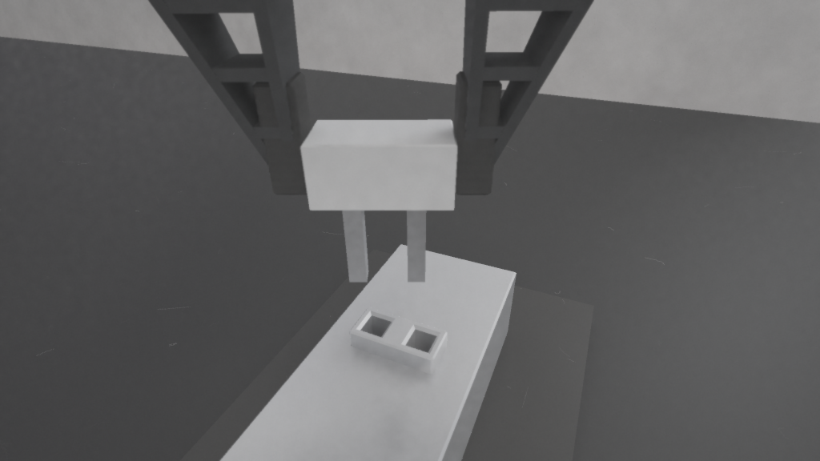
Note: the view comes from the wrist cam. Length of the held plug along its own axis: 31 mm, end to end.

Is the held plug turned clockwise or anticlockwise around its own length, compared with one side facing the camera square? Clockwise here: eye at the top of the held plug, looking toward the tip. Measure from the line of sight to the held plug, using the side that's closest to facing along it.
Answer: clockwise
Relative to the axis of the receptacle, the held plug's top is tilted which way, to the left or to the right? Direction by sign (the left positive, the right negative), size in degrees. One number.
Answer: 0
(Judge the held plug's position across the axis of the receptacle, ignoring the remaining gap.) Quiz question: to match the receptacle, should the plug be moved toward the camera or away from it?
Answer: Away from it
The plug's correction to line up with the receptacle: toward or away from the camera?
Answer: Away
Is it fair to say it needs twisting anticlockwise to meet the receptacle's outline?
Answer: No
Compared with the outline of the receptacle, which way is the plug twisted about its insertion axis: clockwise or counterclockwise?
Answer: It's twisted counterclockwise.
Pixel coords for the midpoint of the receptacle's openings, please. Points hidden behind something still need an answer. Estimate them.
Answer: [398, 330]
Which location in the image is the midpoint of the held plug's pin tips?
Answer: [387, 276]
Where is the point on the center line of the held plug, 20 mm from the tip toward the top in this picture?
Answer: [384, 191]
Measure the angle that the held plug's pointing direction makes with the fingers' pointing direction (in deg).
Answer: 0
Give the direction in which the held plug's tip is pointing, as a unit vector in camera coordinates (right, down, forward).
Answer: [0.01, 0.85, 0.53]
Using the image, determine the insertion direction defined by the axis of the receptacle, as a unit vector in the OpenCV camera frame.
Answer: [0.01, 0.85, 0.53]
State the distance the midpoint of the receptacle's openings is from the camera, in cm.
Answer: 10.8 cm
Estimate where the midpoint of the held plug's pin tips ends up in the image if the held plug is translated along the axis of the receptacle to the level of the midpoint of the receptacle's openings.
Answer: [390, 342]
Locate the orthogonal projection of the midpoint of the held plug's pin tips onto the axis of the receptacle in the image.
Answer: [396, 266]
